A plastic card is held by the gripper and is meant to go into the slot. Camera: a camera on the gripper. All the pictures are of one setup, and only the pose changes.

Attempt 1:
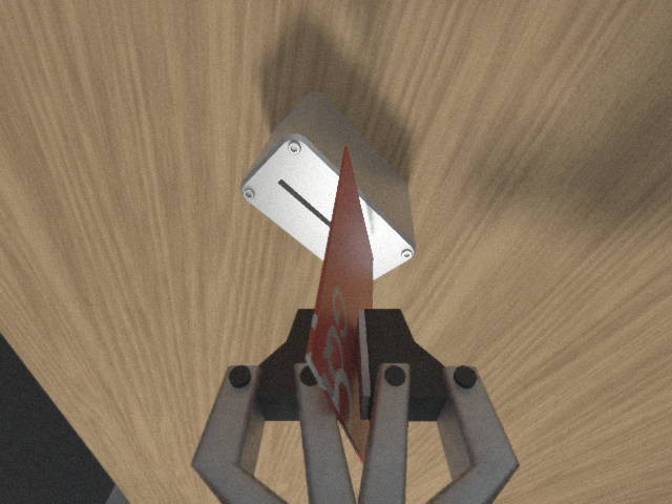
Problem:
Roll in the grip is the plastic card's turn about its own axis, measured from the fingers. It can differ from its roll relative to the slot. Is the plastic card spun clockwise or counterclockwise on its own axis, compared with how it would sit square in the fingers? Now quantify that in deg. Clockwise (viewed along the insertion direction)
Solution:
counterclockwise, 14 deg
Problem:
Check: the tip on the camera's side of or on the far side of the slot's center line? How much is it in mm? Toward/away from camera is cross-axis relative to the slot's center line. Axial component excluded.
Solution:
camera's side, 15 mm
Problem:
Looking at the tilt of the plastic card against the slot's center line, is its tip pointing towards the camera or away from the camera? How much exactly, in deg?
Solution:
0 deg
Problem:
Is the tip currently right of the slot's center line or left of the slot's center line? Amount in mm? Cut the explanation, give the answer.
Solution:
right, 14 mm
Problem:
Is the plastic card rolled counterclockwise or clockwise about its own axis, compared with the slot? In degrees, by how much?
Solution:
clockwise, 31 deg
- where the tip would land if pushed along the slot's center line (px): (361, 196)
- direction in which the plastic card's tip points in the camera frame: [0.10, -0.65, 0.76]

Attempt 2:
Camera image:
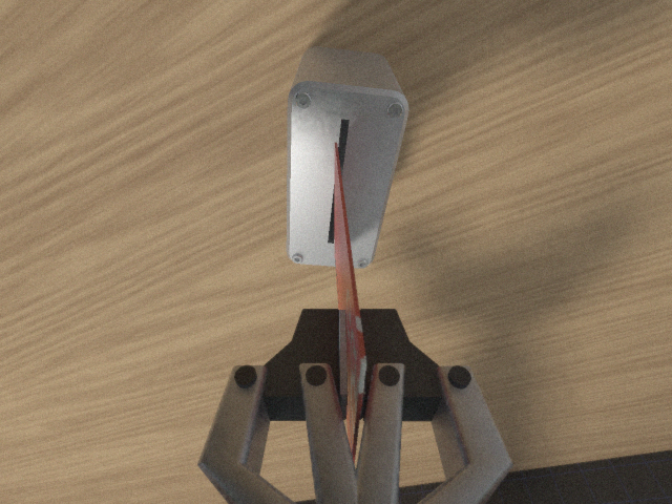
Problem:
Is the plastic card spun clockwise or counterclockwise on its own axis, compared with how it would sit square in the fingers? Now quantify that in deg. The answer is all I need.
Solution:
0 deg
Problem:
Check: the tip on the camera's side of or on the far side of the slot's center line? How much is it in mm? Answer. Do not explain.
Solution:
far side, 6 mm
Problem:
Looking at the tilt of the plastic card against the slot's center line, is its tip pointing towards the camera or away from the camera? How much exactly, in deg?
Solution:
0 deg
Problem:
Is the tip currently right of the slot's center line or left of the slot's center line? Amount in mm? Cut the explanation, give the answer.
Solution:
left, 1 mm
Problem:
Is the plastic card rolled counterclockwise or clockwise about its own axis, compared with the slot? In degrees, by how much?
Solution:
counterclockwise, 6 deg
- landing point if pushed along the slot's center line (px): (335, 202)
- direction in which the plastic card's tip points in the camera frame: [-0.05, -0.66, 0.75]

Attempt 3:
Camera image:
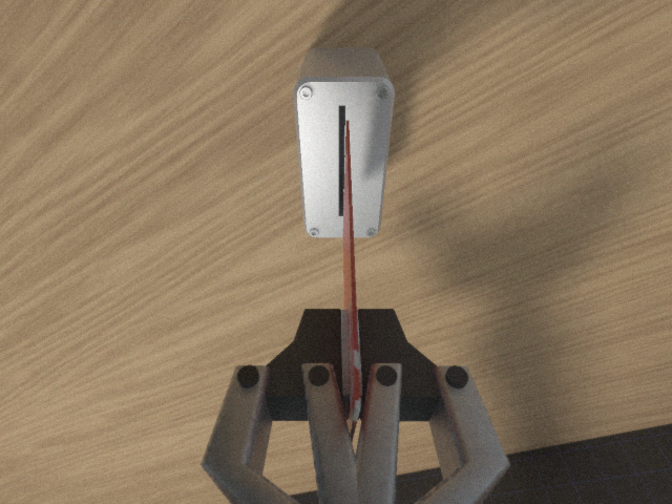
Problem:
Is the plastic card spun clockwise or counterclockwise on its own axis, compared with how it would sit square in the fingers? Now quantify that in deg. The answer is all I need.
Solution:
0 deg
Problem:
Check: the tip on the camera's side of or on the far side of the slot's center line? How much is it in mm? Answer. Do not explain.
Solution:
camera's side, 8 mm
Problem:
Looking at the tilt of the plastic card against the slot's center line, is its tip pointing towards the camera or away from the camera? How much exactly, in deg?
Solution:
towards, 11 deg
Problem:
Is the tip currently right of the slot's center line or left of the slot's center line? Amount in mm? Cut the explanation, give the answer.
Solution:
right, 1 mm
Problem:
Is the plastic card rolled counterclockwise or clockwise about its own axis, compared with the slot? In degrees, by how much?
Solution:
0 deg
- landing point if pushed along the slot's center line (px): (344, 150)
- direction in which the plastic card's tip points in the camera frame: [0.00, -0.78, 0.62]

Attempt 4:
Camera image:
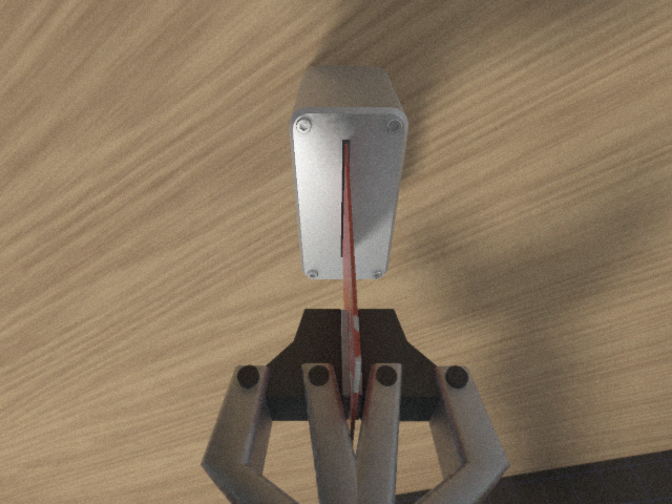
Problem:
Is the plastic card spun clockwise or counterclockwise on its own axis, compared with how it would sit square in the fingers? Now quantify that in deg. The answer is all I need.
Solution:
0 deg
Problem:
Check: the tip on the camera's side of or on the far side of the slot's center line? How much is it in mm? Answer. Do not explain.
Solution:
0 mm
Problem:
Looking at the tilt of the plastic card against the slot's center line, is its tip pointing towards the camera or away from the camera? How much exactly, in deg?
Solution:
0 deg
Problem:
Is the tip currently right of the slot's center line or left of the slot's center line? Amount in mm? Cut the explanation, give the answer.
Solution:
0 mm
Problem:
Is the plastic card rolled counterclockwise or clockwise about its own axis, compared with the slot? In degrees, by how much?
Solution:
0 deg
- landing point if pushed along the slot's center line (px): (344, 206)
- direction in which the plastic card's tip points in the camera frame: [0.00, -0.66, 0.75]

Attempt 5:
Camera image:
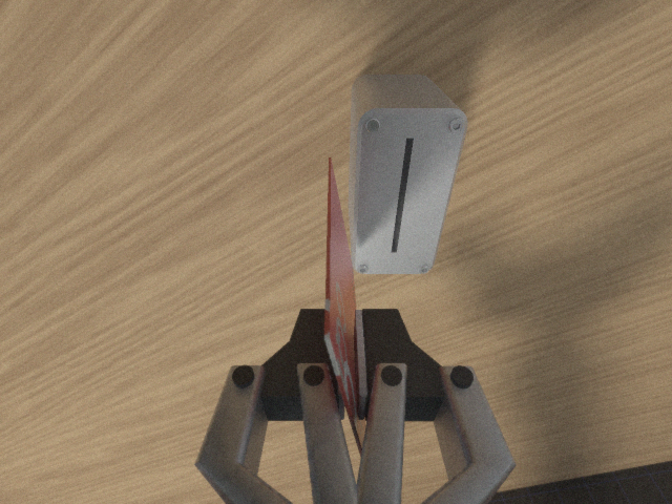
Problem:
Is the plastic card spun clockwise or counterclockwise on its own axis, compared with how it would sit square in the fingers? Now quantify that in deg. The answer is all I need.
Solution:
counterclockwise, 11 deg
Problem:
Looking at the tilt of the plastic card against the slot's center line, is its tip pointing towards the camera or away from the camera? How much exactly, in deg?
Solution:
away, 3 deg
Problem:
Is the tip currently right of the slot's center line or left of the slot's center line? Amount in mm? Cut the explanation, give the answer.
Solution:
left, 26 mm
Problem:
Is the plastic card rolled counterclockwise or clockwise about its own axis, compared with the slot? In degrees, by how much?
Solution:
counterclockwise, 11 deg
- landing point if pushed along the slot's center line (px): (341, 207)
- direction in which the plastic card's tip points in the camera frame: [-0.01, -0.57, 0.82]

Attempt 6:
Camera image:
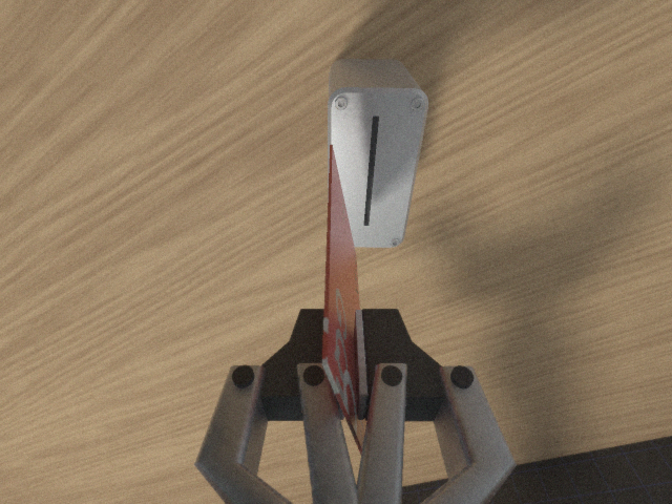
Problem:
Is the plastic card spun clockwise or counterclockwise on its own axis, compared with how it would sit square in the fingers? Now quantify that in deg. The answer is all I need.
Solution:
counterclockwise, 11 deg
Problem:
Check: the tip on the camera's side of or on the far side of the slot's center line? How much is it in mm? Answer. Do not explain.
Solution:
camera's side, 2 mm
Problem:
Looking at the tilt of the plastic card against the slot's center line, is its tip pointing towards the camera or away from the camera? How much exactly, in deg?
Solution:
towards, 1 deg
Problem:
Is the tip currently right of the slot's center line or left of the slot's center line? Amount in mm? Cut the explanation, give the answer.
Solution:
left, 13 mm
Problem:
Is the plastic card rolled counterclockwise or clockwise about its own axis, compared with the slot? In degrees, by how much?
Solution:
counterclockwise, 12 deg
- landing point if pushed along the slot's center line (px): (343, 175)
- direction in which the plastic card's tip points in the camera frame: [0.00, -0.66, 0.75]

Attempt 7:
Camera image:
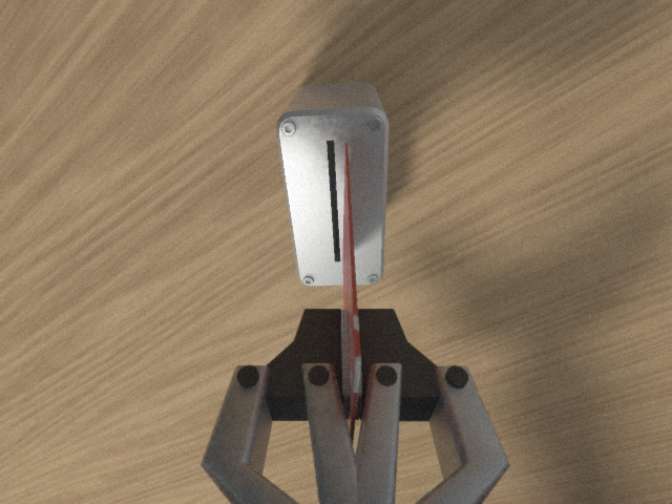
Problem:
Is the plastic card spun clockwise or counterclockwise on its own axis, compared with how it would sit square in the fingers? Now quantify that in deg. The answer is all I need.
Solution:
0 deg
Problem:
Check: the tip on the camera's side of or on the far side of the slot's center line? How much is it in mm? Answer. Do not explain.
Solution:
camera's side, 2 mm
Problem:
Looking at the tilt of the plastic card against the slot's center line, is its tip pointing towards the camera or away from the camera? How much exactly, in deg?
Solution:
towards, 6 deg
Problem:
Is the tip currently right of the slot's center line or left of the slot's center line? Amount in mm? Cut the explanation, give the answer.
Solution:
right, 4 mm
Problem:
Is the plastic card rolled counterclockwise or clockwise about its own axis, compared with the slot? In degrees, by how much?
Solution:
clockwise, 3 deg
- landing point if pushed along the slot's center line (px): (344, 203)
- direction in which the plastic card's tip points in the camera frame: [0.00, -0.66, 0.75]

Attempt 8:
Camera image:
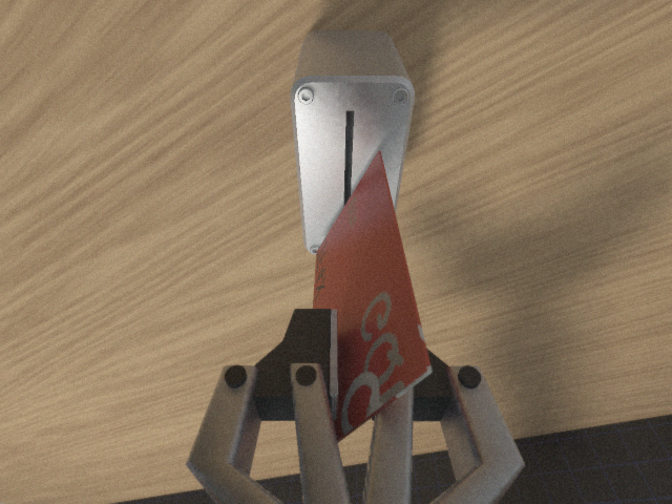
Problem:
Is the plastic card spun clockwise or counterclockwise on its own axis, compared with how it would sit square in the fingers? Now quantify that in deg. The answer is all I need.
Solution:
clockwise, 26 deg
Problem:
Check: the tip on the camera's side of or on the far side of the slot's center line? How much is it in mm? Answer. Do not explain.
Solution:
far side, 9 mm
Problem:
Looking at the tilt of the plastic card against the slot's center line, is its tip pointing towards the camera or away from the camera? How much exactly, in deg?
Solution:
away, 4 deg
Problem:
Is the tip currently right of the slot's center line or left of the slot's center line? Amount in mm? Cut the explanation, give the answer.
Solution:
left, 2 mm
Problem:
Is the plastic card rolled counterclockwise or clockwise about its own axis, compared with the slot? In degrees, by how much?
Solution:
clockwise, 26 deg
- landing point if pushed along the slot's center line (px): (344, 198)
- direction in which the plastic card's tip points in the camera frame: [0.00, -0.66, 0.75]
